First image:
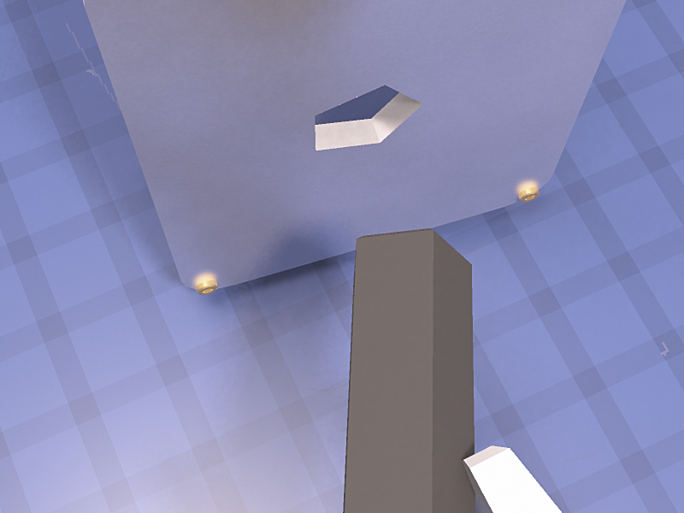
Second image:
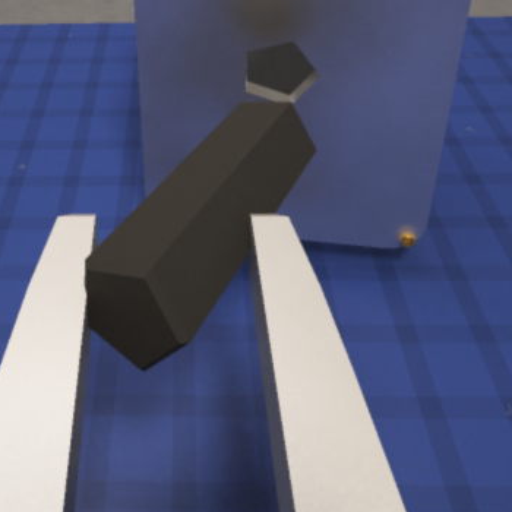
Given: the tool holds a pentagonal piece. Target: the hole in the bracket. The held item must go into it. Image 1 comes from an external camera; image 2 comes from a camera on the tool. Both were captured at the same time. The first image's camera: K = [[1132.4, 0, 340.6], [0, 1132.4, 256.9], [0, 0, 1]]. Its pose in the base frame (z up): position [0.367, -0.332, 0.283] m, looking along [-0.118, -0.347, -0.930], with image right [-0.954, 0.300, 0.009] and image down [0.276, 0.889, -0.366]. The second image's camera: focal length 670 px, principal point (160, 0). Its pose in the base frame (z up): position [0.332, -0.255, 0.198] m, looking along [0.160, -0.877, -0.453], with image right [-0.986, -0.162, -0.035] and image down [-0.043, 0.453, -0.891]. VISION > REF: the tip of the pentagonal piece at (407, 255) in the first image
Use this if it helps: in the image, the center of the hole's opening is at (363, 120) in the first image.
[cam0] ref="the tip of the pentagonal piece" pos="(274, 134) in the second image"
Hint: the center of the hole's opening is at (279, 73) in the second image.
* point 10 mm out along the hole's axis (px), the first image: (379, 162)
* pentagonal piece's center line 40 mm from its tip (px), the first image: (403, 453)
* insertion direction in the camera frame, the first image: [-0.30, -0.89, 0.35]
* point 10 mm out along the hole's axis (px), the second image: (278, 92)
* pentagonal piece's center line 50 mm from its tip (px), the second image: (191, 236)
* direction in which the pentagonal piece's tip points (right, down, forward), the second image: [0.49, -0.27, 0.83]
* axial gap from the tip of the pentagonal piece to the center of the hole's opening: 30.5 mm
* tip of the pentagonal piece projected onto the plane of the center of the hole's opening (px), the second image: (275, 73)
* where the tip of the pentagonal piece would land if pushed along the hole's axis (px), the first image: (359, 121)
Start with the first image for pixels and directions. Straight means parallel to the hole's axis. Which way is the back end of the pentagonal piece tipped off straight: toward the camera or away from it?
The back end is tipped toward the camera.
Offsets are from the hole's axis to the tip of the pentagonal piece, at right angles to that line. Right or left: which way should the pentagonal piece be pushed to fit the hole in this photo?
It should be pushed to the right.
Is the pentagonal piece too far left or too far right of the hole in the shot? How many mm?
Left, 1.0 mm
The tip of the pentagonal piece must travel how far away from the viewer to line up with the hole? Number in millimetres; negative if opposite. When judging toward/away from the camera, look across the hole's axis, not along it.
0.4
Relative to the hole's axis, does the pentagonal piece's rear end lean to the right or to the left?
left
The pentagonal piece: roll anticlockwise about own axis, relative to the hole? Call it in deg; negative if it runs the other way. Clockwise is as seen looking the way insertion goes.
-2.4
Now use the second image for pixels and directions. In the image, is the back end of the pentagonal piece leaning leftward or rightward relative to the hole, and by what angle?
Leftward, 19.6°
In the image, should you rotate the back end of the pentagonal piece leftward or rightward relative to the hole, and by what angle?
Rightward, 19.6°
